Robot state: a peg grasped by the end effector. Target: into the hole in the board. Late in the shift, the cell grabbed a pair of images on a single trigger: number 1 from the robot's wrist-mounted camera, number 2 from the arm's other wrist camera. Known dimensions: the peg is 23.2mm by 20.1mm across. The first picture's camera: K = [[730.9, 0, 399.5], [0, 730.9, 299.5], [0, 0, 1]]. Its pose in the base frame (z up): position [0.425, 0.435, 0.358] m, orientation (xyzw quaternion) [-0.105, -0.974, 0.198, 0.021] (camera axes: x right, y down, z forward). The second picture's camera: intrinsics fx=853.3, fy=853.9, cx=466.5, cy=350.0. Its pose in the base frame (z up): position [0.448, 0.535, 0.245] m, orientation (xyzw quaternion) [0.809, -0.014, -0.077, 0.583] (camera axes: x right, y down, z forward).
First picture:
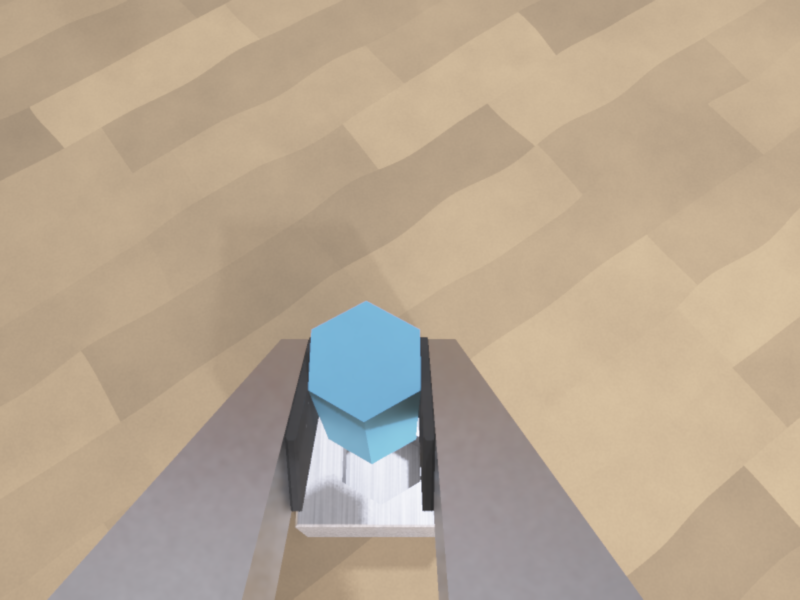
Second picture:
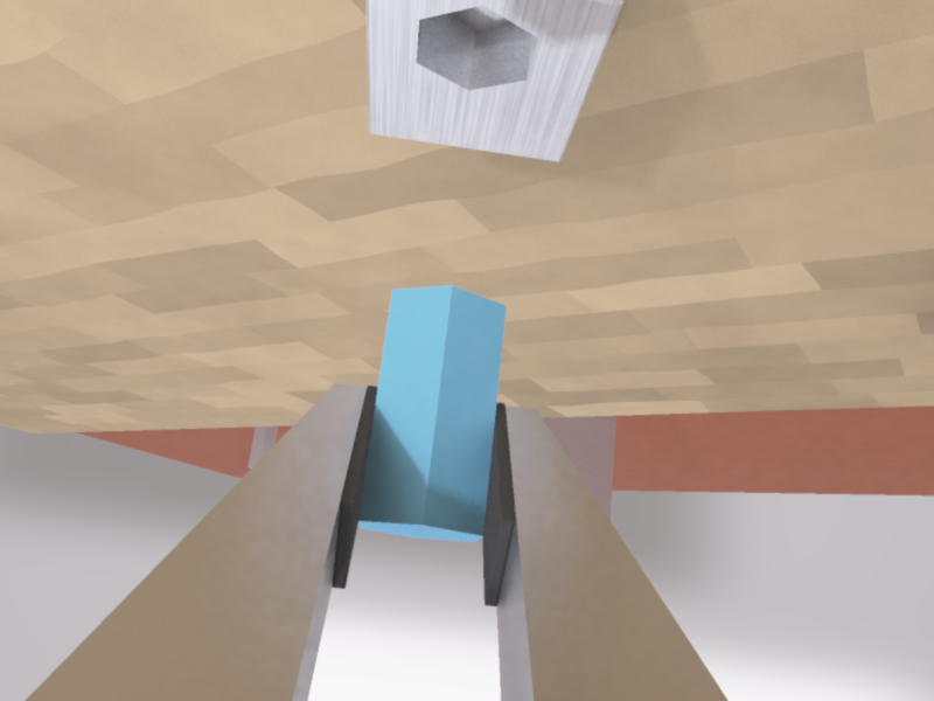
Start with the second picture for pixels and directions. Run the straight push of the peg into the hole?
Yes. It's lined up and straight, so guide it straight in.
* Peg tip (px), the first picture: (372, 414)
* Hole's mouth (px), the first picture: (381, 459)
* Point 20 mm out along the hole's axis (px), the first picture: (379, 445)
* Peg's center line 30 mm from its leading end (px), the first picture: (367, 375)
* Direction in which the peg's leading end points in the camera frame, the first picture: [0.00, 0.39, 0.92]
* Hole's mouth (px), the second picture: (475, 51)
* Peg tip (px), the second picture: (447, 308)
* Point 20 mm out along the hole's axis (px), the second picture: (464, 137)
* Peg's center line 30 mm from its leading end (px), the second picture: (426, 473)
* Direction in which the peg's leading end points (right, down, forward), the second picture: [0.11, -0.95, 0.30]
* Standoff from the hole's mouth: 55 mm
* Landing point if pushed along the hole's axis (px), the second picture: (479, 51)
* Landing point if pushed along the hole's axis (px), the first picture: (378, 459)
